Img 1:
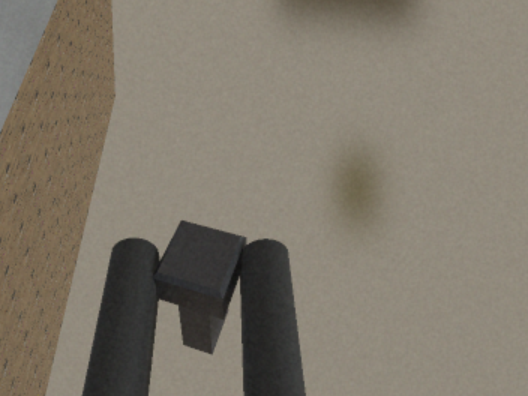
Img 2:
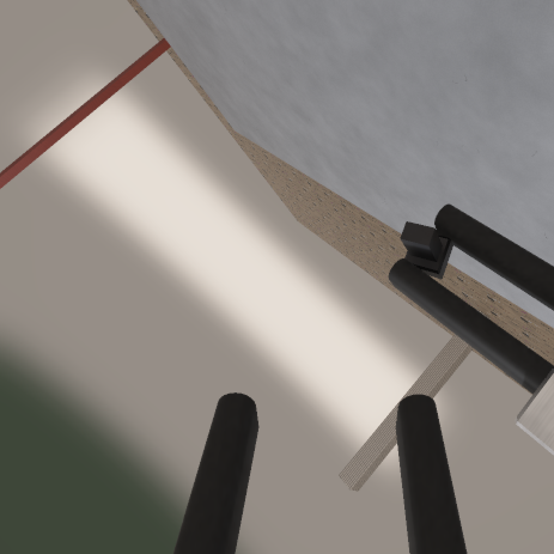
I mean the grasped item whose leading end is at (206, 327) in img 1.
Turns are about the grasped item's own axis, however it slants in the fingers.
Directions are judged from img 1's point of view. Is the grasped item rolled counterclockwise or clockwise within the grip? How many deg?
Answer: clockwise, 20°
